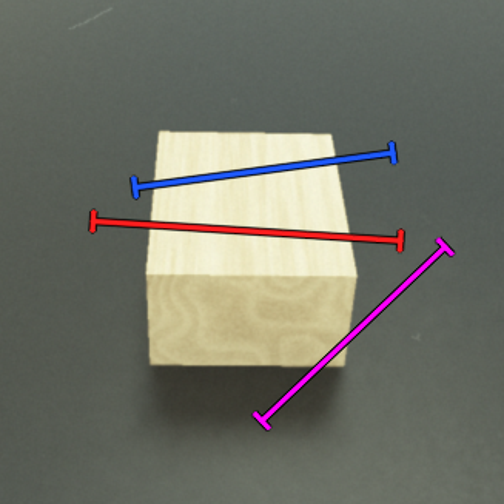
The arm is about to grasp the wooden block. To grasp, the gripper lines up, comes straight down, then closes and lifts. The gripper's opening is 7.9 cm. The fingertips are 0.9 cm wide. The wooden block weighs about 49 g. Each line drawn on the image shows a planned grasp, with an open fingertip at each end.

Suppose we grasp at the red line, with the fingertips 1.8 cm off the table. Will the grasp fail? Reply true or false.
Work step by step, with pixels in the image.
Open fingertips: (93, 221) and (400, 240)
Way in: clear.
The fingers overlap it by 1.0 cm from their tips.
Width at the pads: 4.7 cm
Once gripped, the pads press on it about 5° from head-on.
Weight: about 49 g
Center of mass: (246, 242), 0.0 cm horizontally from the middle of where it's gripped
The pads can hold that.
Answer: false
